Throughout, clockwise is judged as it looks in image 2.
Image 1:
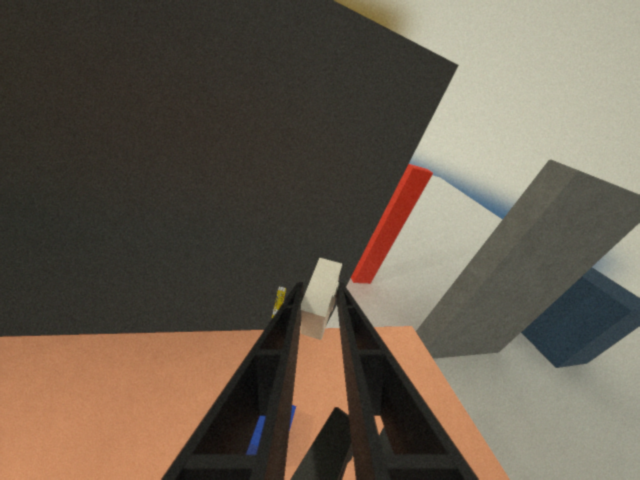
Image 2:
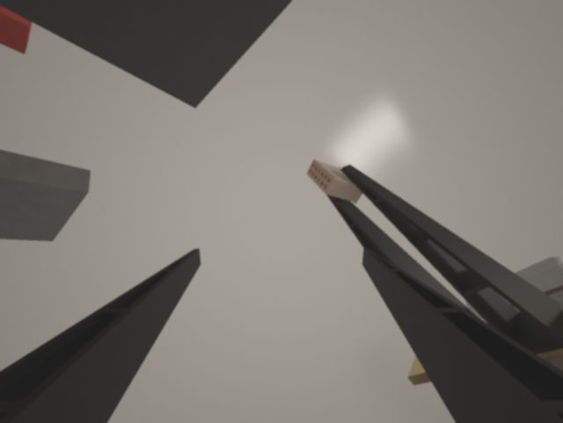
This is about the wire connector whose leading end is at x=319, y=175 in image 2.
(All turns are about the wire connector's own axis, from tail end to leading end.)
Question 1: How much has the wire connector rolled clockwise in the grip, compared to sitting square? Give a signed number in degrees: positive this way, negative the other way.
-17

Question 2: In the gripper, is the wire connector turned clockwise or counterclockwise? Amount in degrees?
17° counterclockwise
